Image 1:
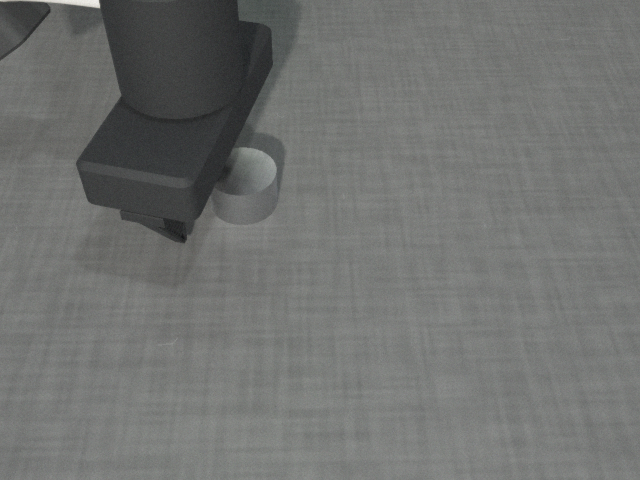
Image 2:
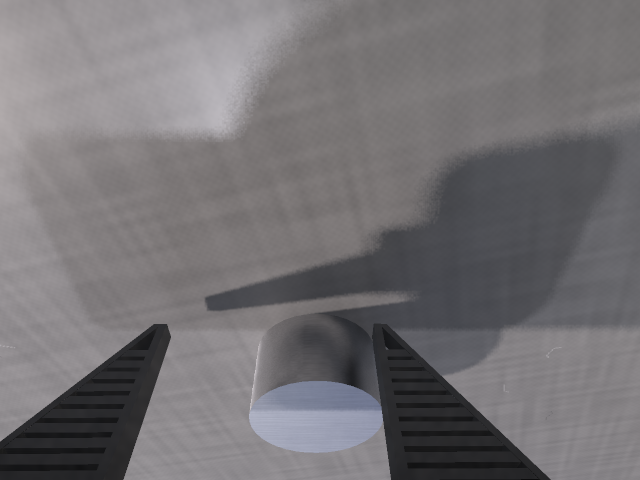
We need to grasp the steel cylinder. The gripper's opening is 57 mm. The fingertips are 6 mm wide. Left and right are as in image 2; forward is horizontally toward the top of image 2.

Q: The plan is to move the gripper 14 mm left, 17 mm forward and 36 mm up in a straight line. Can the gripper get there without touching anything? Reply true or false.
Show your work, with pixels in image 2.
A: Path of the gripper's tip: (271, 330) to (170, 424)
Height above the table: 8 mm to 44 mm
Nothing is in the way.
Answer: true
